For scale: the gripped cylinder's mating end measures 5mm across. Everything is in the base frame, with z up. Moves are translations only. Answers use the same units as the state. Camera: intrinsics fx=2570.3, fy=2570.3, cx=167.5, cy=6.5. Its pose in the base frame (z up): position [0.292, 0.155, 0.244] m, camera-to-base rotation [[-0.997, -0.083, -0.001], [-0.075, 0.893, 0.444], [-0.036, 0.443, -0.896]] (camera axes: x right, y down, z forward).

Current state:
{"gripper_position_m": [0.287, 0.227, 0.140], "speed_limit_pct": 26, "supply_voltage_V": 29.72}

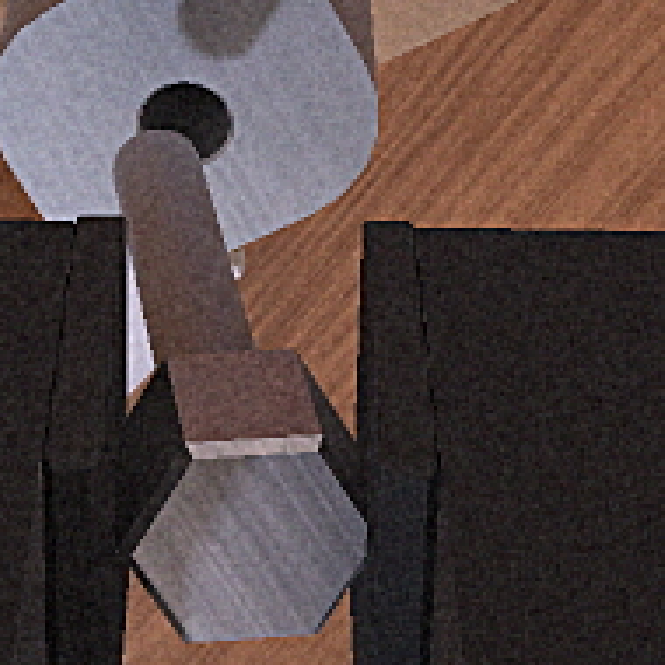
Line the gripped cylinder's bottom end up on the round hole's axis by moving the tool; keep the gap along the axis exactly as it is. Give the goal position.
[0.285, 0.227, 0.140]

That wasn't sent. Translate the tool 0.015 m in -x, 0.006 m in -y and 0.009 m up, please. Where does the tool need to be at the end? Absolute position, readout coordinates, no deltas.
[0.272, 0.221, 0.149]
